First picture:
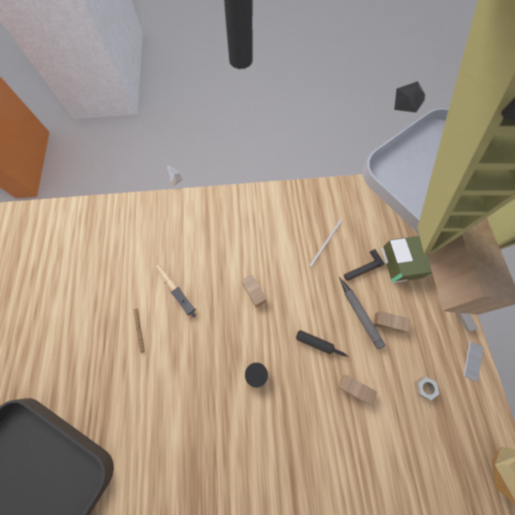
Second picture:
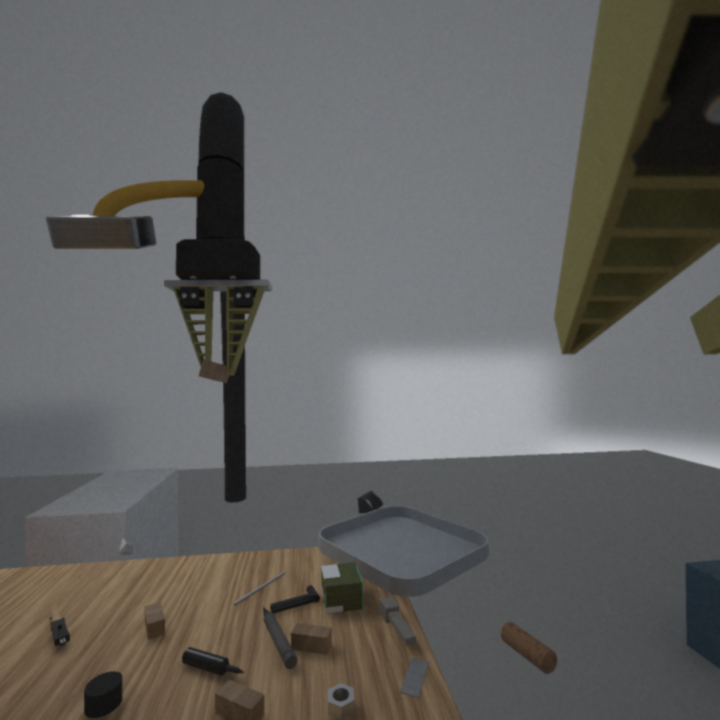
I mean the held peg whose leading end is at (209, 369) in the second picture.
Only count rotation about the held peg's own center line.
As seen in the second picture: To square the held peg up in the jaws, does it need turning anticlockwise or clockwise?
anticlockwise

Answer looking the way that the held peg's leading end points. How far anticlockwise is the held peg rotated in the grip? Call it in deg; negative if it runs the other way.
16

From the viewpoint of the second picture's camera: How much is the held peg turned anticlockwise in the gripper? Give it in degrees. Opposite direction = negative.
-16
